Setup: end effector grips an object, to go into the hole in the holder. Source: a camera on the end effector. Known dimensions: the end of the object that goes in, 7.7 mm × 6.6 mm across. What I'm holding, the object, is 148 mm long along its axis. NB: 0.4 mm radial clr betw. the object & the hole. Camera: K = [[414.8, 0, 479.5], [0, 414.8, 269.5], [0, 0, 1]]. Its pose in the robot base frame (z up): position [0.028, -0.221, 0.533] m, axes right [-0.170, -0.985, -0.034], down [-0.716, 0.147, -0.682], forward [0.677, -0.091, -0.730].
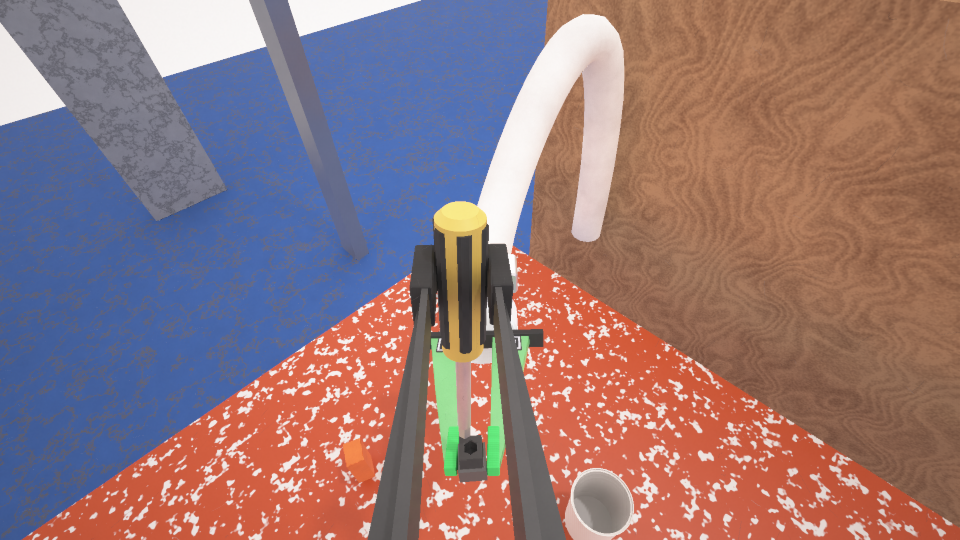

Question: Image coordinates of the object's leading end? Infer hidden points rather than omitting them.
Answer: [464, 433]

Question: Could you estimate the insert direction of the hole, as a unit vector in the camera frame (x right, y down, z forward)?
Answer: [0.06, 0.79, 0.61]

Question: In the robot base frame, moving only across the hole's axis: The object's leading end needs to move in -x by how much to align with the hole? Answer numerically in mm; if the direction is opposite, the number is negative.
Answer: 5

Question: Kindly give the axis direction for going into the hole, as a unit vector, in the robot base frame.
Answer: [-0.16, 0.00, -0.99]

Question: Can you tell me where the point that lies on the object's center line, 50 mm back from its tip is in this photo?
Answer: [463, 379]

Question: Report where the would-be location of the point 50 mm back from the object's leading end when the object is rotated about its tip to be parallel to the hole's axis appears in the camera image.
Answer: [456, 379]

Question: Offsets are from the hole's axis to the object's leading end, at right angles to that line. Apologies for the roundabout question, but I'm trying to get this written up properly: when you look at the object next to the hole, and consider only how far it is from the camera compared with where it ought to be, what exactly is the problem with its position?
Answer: It's too far from the camera

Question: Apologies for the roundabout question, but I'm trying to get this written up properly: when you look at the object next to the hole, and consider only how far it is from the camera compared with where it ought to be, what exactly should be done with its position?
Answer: Move it closer to the camera

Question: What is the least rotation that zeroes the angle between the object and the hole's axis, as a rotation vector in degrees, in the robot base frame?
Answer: [-4, 1, 1]

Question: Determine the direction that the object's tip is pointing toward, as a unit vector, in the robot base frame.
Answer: [-0.15, 0.07, -0.99]

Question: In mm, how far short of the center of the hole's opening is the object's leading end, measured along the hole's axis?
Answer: 7 mm

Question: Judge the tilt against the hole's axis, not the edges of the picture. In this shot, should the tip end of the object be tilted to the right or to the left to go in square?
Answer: It should be tilted to the right.

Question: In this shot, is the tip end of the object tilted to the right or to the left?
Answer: It's tilted to the left.

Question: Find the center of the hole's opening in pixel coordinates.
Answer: [470, 447]
